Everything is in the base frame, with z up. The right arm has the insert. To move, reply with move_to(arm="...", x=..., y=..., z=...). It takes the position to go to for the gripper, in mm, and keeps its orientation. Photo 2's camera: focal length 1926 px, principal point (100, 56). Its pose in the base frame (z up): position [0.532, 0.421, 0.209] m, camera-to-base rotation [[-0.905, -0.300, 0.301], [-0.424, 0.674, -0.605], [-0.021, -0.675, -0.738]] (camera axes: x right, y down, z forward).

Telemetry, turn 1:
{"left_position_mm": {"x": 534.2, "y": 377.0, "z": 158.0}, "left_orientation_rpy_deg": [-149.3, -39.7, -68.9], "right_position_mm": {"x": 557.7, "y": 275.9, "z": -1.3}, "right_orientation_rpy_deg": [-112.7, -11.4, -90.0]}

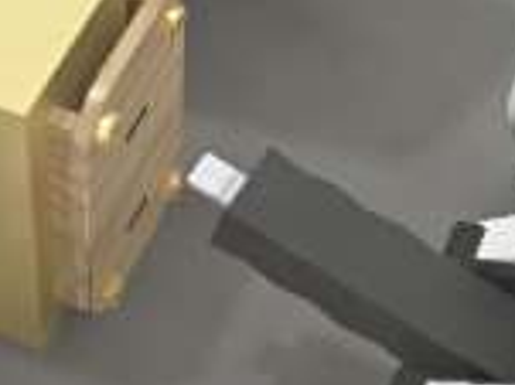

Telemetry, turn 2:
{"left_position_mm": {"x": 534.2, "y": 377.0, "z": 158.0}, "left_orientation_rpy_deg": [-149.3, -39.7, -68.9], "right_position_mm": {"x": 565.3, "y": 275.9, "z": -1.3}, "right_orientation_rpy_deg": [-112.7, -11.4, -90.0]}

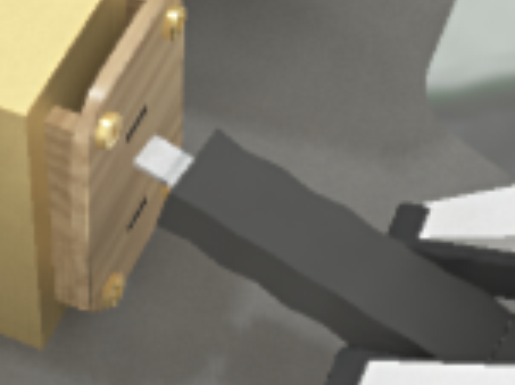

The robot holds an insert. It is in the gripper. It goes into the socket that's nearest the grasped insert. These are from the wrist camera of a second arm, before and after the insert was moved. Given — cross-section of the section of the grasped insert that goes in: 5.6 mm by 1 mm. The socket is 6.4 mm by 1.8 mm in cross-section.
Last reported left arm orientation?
[-149.3, -39.7, -68.9]
